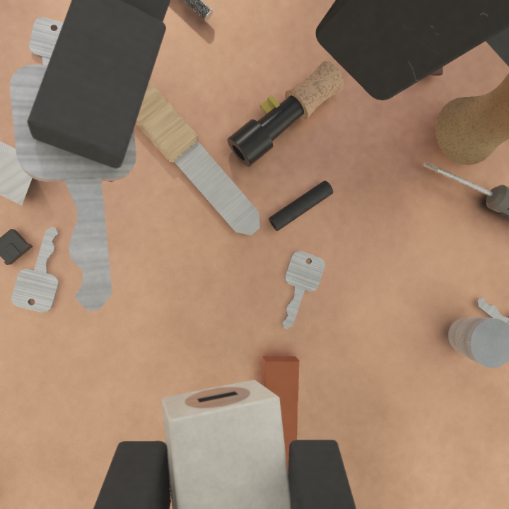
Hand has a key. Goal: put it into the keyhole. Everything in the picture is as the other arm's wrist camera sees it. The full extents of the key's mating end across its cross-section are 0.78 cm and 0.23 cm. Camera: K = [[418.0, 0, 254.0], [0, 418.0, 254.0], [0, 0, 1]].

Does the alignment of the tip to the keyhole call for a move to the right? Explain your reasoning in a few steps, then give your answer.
Tip at (93, 309), keyhole at (217, 397)
Gap along the axis ≈ 21.0 mm
Pushed straight in, it lands at (103, 410)
Its miss has a component of 115.7 px to the left
Scale that way ≈ 4.96 px/mm
Offset = 115.7 / 4.96 = 23.3 mm
Answer: Yes

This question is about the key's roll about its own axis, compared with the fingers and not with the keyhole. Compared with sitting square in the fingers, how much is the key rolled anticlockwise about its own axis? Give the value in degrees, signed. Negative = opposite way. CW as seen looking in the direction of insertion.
0

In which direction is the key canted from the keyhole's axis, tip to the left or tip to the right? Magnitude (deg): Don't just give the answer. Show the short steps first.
Tip at (93, 309)
30 mm back along its center line: (80, 167)
If it were straight, that would be at (80, 169)
The difference has a component of 1.0 px to the right
At about 5.05 px/mm, that's 1.0 / 5.05 = 0.2 mm
Its rear end leans asin(0.2 / 30) = 0° that way
Answer: 0°
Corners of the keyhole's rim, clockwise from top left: (197, 399), (235, 391), (238, 394), (199, 402)
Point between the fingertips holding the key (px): (76, 157)
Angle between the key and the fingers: 22°
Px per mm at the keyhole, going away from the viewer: 1.5
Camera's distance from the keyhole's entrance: 9.3 cm
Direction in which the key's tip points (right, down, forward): [0.09, 1.00, 0.01]
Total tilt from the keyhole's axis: 3°
